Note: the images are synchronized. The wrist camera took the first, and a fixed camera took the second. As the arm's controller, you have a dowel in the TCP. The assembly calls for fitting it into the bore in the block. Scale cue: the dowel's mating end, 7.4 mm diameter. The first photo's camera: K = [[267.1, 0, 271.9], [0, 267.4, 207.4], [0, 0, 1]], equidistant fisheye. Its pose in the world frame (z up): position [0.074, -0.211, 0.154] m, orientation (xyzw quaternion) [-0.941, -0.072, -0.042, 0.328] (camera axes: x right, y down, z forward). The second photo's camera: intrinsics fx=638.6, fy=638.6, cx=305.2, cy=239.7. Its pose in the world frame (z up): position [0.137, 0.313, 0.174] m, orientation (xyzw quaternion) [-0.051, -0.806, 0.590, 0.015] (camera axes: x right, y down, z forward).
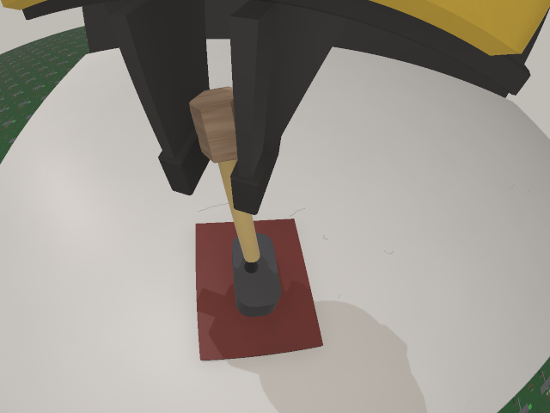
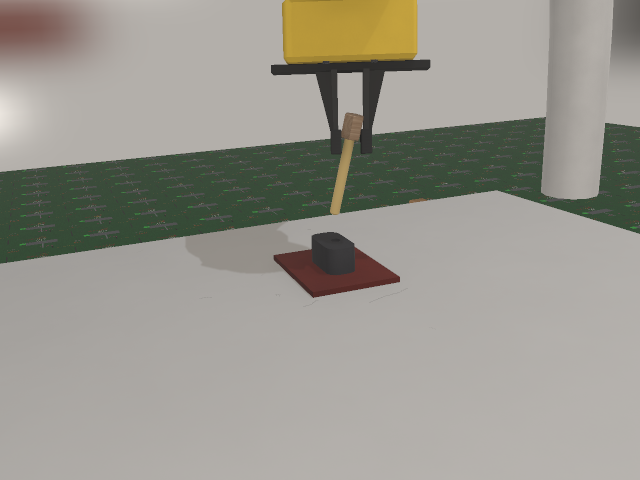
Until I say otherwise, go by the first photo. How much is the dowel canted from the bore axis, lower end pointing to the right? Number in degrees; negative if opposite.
11.9
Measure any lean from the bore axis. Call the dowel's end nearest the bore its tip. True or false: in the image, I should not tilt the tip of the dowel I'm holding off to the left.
False
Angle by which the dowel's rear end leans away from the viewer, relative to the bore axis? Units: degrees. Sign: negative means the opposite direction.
4.2
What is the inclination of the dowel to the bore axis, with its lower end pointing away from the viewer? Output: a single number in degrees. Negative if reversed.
-4.2
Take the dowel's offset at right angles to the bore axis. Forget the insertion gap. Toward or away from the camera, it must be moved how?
Away from the camera
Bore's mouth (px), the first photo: (251,266)
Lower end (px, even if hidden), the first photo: (252,257)
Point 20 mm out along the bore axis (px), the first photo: (253,248)
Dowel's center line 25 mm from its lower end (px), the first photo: (243,222)
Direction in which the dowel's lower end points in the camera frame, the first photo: [0.07, 0.68, 0.73]
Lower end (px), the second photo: (334,213)
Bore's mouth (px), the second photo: (335,240)
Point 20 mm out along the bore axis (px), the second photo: (335,215)
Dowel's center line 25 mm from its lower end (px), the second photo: (340,182)
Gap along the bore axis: 20 mm
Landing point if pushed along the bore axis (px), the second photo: (334,238)
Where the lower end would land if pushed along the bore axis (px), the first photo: (250,274)
